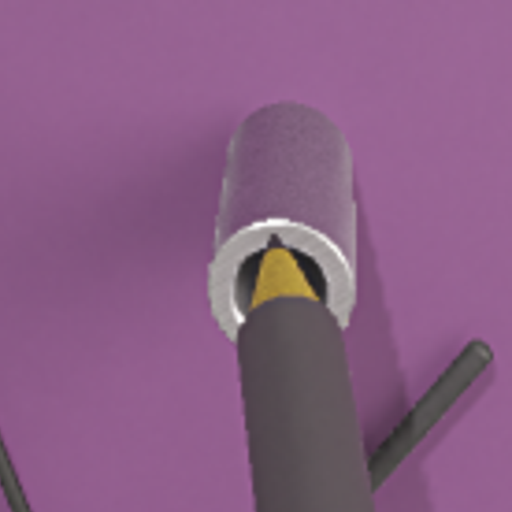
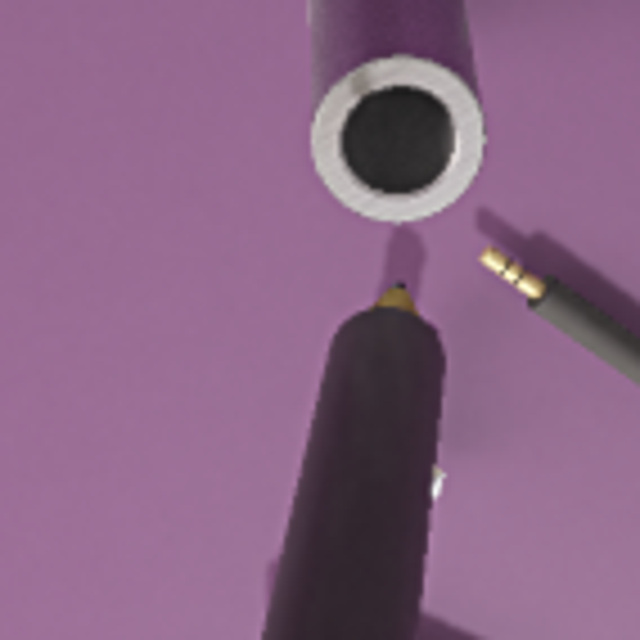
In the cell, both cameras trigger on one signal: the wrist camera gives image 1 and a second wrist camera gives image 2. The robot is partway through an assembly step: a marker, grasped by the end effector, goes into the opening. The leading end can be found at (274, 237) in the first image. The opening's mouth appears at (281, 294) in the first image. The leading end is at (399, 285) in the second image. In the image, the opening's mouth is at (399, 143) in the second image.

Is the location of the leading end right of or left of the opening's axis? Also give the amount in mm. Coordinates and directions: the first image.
Left, 2 mm

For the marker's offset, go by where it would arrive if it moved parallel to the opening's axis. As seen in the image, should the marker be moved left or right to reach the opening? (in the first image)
Right

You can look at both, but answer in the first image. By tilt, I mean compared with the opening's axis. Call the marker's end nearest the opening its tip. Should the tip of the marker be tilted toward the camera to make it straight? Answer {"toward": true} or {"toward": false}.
{"toward": false}

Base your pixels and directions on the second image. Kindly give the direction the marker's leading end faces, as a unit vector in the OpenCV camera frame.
[0.09, -0.58, 0.81]

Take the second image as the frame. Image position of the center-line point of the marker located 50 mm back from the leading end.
(374, 433)

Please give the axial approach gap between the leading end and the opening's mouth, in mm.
13 mm

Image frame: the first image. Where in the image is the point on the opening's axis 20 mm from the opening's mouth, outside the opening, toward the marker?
(277, 348)

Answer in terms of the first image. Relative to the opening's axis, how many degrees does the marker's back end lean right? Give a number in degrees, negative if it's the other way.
7

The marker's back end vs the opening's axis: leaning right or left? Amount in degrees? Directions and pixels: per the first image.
Right, 7 deg

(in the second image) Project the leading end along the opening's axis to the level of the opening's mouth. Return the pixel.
(395, 240)

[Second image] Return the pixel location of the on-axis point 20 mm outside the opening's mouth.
(405, 209)

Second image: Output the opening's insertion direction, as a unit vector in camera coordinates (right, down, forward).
[-0.02, -0.70, 0.72]

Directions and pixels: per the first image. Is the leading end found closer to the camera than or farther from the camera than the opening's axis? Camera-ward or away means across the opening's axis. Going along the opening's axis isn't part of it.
Closer

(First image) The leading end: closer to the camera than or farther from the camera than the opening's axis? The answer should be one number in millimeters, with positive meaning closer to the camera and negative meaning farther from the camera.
16

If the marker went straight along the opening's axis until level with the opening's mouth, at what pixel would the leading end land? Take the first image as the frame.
(276, 204)

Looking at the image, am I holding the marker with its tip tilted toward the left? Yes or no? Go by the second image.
No

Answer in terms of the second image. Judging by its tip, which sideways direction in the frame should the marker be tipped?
Left
